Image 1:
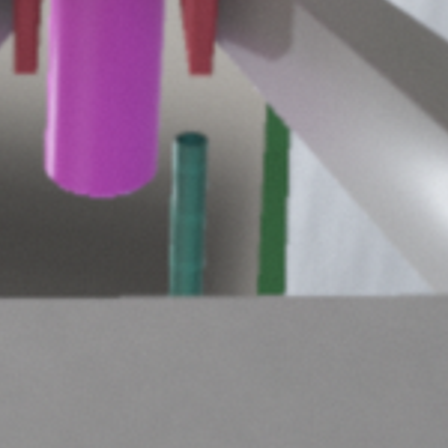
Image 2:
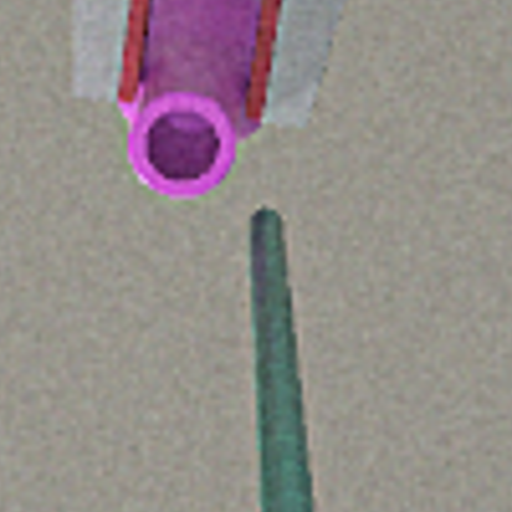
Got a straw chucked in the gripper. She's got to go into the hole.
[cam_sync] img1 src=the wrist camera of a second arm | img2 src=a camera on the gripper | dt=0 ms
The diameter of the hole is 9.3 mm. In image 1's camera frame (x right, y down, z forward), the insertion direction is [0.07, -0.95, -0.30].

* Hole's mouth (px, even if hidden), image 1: [101, 167]
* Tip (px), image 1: [191, 139]
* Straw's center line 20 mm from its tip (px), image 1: [186, 273]
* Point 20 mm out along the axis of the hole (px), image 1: [96, 306]
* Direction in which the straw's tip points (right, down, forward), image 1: [0.04, -0.96, -0.28]
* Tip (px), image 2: [265, 225]
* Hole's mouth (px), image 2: [182, 145]
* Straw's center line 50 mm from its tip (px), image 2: [274, 336]
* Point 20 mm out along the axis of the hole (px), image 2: [174, 183]
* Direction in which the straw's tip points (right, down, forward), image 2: [0.12, -0.31, 0.94]
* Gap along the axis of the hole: 1 mm
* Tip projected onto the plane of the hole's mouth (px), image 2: [265, 224]
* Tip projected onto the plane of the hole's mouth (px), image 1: [191, 134]

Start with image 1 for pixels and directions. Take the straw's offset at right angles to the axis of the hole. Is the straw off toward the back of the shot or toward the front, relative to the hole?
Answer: Toward the back

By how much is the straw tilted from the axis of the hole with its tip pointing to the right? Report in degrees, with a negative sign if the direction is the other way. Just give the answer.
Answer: -1

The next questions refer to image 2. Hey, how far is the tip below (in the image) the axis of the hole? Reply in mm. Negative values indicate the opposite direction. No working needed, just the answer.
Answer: 10

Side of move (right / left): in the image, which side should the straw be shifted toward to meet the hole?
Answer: Left
